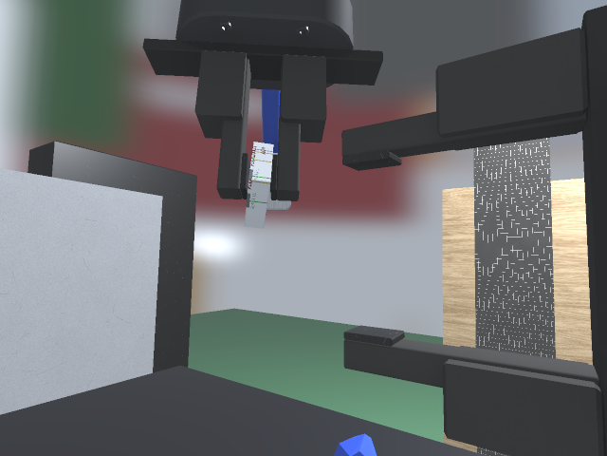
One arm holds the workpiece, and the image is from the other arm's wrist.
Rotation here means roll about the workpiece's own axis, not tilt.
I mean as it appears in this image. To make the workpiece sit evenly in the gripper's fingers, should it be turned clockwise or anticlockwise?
anticlockwise

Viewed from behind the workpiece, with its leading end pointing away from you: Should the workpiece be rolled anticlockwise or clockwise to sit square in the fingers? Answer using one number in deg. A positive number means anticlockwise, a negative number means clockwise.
-7
